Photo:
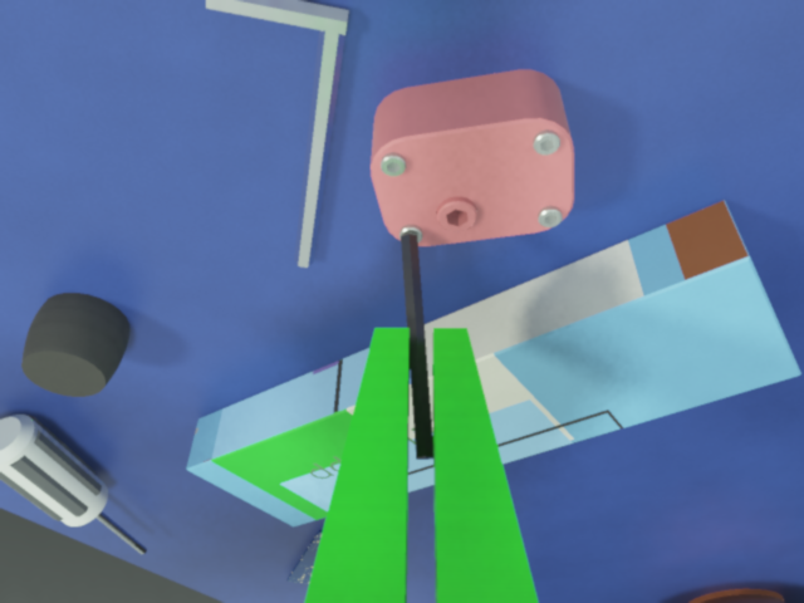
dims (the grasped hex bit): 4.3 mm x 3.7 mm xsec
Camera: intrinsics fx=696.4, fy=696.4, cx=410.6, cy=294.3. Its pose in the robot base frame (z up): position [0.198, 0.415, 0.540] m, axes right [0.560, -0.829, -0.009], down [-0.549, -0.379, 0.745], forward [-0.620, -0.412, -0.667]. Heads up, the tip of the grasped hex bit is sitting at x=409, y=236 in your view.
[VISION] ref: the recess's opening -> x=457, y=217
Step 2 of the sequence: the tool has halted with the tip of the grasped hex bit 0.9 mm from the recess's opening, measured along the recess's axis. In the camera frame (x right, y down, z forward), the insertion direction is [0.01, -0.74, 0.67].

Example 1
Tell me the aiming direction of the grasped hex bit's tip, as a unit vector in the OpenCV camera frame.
[-0.07, -0.94, 0.33]
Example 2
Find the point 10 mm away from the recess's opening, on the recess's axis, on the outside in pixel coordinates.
x=459, y=250
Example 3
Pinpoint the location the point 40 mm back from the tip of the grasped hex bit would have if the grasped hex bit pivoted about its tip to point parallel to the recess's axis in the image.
x=406, y=385
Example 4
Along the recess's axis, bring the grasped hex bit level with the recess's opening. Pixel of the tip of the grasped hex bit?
x=409, y=234
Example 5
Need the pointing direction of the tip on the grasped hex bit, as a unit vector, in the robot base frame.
[0.28, 0.28, -0.92]
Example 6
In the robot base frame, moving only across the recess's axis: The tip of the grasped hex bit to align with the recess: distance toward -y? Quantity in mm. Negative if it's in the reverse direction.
6.0
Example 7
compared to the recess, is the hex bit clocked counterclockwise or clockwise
clockwise
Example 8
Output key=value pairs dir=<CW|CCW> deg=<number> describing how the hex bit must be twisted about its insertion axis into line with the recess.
dir=CCW deg=10
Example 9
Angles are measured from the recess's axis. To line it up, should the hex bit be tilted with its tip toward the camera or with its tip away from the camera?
Tilt it 23° with its tip away from the camera.
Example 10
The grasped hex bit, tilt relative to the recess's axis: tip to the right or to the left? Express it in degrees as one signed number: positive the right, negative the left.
-4
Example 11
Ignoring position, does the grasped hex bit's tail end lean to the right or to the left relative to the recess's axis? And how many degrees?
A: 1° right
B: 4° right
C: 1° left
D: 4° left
B
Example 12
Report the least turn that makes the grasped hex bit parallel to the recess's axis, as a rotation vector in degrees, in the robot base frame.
[-17, 16, 0]
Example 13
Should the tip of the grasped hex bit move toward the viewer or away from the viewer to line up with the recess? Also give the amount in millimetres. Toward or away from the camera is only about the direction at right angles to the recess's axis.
Toward, 4.5 mm
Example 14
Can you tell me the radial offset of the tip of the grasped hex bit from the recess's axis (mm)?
11.7 mm
